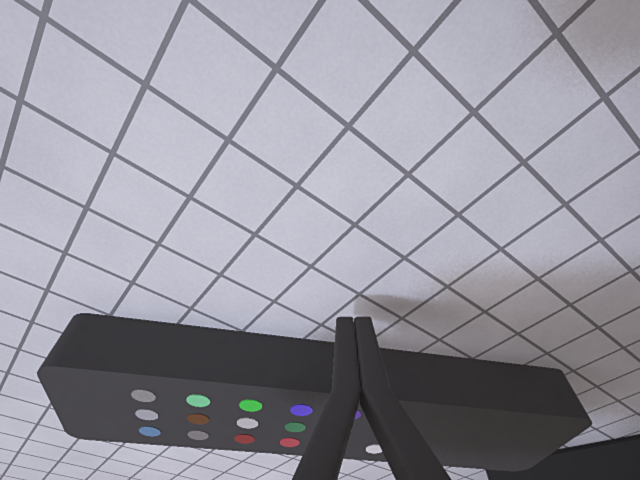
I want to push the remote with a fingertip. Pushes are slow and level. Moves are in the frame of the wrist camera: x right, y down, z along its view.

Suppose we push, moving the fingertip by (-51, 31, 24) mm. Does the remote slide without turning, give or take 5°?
No.
